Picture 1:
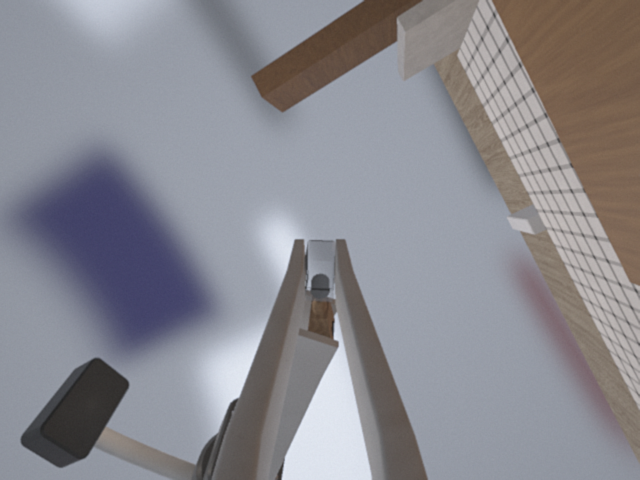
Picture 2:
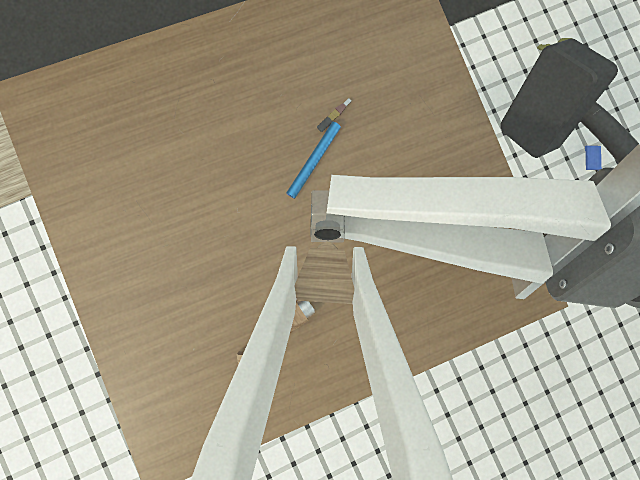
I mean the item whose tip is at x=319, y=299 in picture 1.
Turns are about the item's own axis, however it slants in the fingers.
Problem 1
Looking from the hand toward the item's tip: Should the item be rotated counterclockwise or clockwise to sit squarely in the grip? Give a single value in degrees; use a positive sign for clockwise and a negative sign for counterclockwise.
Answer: 0.0
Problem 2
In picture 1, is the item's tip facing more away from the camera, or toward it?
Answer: Toward
